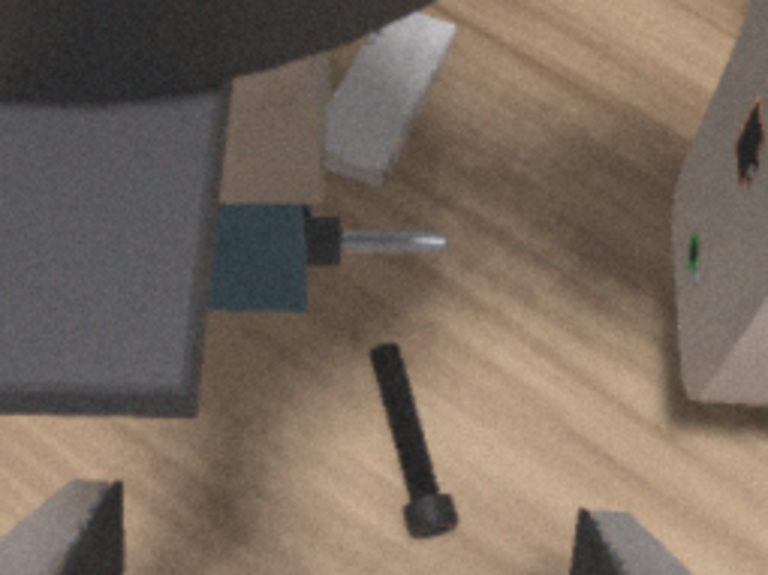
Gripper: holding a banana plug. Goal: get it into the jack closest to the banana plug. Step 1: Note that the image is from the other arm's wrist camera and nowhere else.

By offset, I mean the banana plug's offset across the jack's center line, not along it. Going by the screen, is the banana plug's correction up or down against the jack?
The correction is up on the screen.
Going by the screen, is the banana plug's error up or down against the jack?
The error is down on the screen.
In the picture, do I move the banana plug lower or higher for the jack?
Move it higher in the picture.
